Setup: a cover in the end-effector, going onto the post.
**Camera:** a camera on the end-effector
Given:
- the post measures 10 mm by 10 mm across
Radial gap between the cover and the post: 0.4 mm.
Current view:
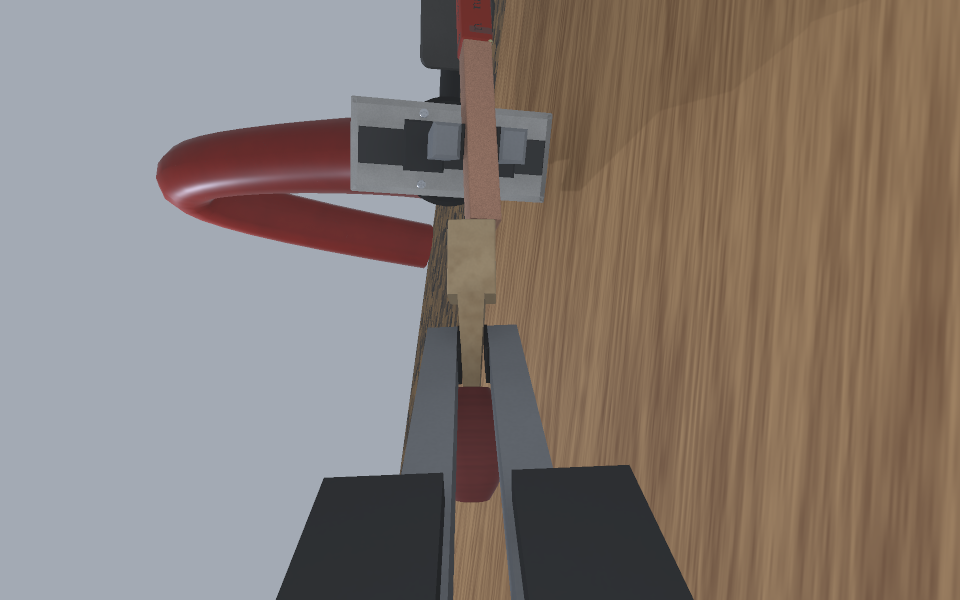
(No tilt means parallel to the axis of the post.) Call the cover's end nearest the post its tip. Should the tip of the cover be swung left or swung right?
It should be swung left.

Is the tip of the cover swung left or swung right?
It's swung right.

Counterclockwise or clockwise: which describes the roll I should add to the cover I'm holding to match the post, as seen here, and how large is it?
Clockwise, 13°.

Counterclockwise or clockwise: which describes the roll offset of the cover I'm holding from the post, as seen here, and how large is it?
Counterclockwise, 13°.

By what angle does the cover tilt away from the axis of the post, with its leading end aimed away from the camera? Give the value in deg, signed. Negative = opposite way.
-3

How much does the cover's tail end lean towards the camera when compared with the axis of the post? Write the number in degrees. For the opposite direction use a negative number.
-3

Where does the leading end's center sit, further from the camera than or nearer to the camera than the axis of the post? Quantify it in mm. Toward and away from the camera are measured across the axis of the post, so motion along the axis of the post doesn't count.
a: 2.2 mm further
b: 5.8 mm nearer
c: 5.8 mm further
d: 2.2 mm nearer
d

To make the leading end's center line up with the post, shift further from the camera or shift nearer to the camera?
further

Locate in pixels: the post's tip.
(483, 225)

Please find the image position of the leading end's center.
(472, 227)

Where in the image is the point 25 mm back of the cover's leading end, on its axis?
(472, 305)

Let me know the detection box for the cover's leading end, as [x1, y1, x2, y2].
[447, 218, 495, 235]

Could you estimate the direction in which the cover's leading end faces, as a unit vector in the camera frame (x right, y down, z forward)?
[0.00, -0.97, 0.22]

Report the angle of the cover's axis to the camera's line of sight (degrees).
69

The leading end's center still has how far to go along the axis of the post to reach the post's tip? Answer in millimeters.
1.5 mm

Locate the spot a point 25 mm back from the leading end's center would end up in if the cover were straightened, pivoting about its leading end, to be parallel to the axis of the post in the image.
(475, 304)

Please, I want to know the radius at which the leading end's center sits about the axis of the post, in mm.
4.0
